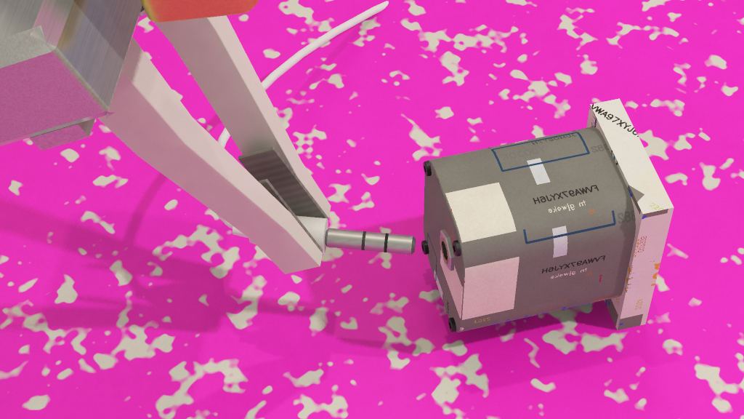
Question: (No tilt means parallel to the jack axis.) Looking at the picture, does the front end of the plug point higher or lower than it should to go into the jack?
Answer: lower

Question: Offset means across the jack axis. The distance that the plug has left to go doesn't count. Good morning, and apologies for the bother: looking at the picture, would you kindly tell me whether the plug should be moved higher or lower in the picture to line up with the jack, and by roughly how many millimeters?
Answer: Lower, by 3.7 mm

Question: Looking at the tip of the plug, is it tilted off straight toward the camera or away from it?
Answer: Toward

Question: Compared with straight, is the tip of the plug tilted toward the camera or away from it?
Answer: The tip is tilted 12° toward the camera.

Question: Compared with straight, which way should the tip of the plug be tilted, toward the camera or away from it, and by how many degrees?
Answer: Away from the camera, 12°
